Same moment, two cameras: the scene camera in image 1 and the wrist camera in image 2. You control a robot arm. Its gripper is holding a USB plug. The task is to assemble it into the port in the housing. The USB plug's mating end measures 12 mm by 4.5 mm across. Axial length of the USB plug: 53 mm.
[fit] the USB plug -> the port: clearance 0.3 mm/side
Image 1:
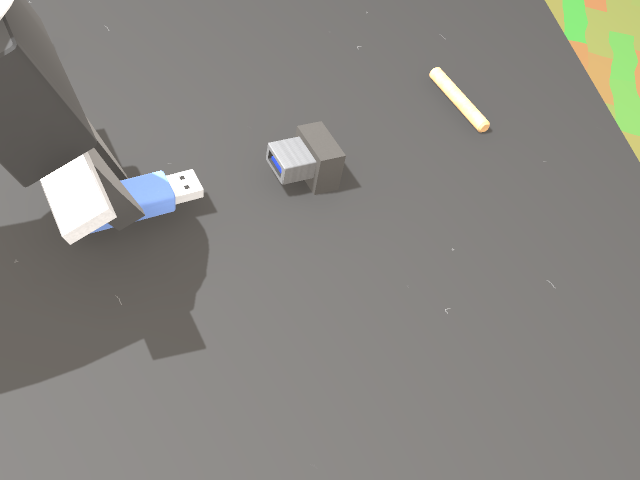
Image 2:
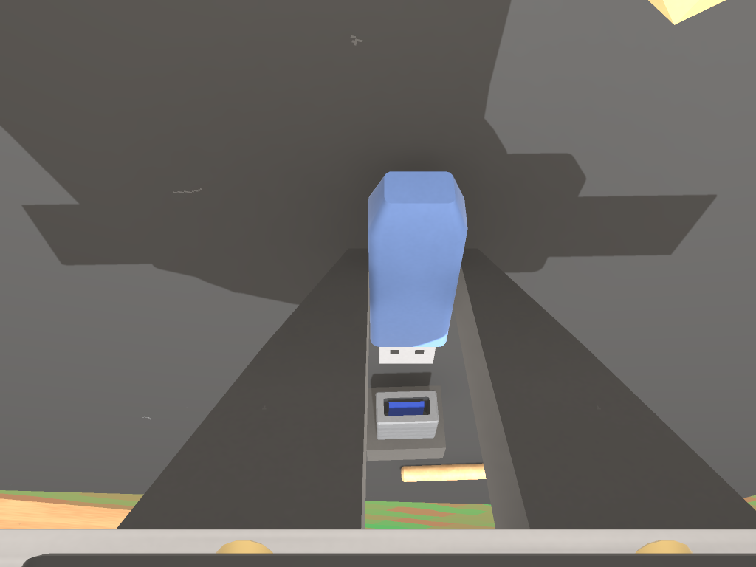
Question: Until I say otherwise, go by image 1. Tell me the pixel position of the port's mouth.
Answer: [274, 163]
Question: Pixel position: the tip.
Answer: [198, 182]
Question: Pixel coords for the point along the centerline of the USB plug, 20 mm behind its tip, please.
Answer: [149, 195]
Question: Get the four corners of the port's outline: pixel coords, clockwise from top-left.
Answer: [269, 149], [281, 169], [280, 178], [267, 158]
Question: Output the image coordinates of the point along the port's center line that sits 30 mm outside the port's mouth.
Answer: [205, 178]
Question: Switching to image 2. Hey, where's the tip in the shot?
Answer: [405, 355]
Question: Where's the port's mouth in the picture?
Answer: [406, 406]
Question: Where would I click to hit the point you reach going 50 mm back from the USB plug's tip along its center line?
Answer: [418, 202]
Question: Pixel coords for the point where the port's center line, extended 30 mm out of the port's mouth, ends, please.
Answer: [411, 361]
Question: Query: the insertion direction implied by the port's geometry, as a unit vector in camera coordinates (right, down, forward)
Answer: [0.00, 0.52, 0.86]
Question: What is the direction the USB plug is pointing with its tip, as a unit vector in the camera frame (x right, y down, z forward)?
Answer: [0.00, 0.57, 0.82]
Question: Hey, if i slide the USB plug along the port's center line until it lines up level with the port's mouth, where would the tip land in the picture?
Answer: [401, 406]
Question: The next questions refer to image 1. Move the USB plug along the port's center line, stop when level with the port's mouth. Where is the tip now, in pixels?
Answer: [276, 166]
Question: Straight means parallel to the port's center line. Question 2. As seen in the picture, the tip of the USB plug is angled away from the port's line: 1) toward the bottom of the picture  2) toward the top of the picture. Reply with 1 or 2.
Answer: 2
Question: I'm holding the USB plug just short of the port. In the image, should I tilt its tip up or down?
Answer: Down
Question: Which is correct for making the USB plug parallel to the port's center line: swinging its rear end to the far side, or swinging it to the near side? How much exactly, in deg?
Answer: near side, 3°
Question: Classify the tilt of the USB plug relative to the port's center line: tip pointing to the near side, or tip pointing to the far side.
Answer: near side
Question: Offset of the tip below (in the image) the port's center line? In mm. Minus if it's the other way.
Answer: +1.1
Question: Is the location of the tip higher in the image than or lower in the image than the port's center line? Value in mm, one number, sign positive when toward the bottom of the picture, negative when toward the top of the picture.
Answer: +1.1
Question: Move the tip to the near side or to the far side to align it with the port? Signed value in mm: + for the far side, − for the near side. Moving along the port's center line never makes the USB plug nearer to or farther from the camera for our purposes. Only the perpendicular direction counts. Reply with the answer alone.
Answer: +1.1
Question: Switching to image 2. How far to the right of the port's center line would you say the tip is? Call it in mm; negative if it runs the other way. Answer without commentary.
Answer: -1.5
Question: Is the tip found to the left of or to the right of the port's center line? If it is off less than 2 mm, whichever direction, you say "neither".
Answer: neither
